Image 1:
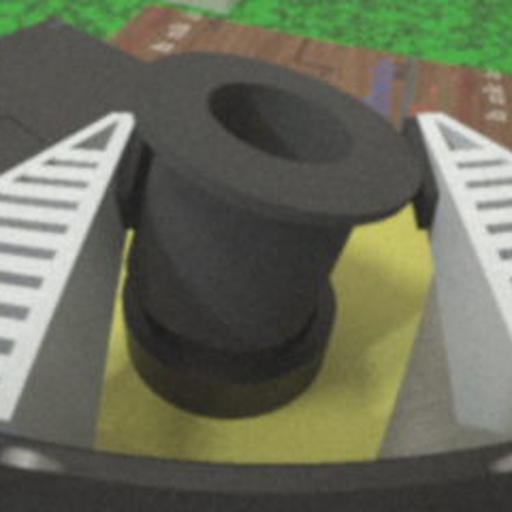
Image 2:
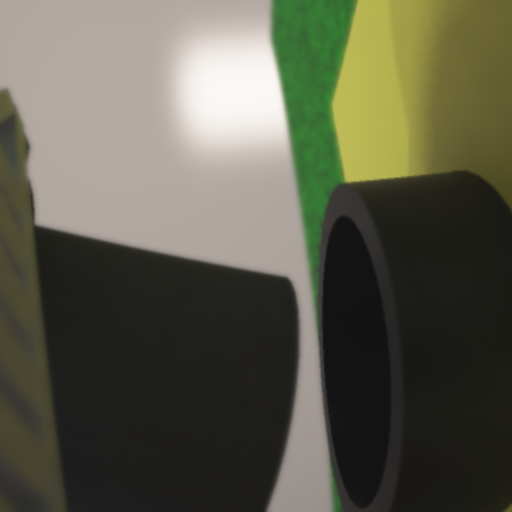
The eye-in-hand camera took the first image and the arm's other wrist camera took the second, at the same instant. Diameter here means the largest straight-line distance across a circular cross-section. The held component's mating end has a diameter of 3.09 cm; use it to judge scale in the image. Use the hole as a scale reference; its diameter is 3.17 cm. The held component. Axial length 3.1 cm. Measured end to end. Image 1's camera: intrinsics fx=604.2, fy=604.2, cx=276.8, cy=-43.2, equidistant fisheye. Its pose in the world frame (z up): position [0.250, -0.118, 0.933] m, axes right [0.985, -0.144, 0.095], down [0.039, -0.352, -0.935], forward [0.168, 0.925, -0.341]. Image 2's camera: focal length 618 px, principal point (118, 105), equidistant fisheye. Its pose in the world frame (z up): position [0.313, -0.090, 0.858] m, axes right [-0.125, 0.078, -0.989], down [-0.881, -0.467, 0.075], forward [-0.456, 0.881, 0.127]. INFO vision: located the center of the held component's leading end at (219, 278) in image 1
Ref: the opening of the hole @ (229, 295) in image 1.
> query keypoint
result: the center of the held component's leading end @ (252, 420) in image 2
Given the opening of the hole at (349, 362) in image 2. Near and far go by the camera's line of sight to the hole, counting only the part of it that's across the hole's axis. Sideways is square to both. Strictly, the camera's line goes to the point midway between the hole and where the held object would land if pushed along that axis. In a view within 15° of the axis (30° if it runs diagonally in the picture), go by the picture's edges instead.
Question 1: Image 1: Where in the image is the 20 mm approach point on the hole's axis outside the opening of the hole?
(235, 219)

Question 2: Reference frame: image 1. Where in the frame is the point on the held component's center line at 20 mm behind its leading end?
(257, 183)

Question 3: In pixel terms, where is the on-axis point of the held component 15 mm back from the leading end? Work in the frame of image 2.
(109, 393)

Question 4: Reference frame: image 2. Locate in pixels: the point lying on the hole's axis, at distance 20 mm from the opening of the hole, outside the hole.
(161, 376)

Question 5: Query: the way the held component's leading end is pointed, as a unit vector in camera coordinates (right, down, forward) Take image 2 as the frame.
[0.97, 0.19, -0.11]

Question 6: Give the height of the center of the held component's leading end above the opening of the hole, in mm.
11 mm

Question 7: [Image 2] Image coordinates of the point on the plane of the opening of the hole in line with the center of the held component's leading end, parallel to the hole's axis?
(354, 409)

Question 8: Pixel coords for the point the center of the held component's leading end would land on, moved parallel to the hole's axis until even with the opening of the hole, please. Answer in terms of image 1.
(217, 315)

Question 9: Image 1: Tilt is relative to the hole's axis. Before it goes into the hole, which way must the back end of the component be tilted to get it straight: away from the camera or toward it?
The back end must be tilted 8° toward the camera.

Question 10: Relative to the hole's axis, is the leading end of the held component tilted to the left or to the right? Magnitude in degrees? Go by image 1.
left, 13 degrees

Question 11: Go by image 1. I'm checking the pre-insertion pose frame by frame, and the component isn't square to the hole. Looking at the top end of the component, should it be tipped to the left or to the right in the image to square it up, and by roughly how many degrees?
To the left, about 13°

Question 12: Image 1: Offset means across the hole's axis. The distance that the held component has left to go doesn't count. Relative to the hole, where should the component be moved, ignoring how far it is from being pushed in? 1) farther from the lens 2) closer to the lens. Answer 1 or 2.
1

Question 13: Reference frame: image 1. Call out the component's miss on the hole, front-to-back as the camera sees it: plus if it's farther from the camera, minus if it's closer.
-5 mm

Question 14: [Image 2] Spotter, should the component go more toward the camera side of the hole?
No

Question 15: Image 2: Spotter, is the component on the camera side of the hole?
Yes
